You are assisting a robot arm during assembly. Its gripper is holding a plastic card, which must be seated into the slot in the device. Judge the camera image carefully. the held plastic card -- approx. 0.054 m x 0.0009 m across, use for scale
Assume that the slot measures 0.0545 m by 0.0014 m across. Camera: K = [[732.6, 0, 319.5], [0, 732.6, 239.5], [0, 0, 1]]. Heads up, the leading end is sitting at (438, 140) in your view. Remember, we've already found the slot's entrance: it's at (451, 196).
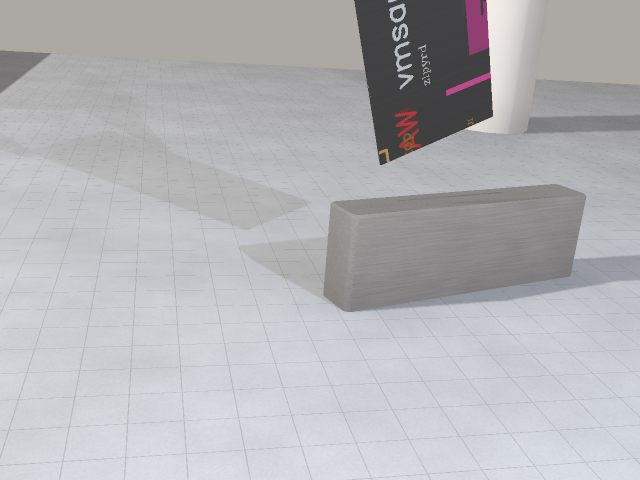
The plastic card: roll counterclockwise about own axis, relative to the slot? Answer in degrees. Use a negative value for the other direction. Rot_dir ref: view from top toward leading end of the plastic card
-1
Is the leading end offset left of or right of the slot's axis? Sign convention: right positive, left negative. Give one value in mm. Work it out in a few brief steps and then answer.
Leading end at (438, 140), slot at (451, 196)
Gap along the axis ≈ 24.8 mm
Pushed straight in, it lands at (430, 200)
Its miss has a component of 20.0 px left
Scale that way ≈ 2.47 px/mm
Offset = 20.0 / 2.47 = 8.1 mm
Answer: -8.1
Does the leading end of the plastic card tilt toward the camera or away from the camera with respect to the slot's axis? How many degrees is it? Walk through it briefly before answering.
If it were straight, the plastic card would be seen about 80° from end-on
It's seen about 63° from end-on
Its top leans 80 - 63 = 17° toward the camera, so its leading end points away from the camera
Answer: away, 17°
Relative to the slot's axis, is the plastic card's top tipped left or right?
left
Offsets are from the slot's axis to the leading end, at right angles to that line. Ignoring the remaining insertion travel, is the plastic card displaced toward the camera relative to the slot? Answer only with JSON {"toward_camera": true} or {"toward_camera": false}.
{"toward_camera": true}
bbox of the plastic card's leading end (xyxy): [382, 117, 490, 164]
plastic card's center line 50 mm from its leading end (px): (425, 14)
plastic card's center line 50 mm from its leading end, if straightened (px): (455, 7)
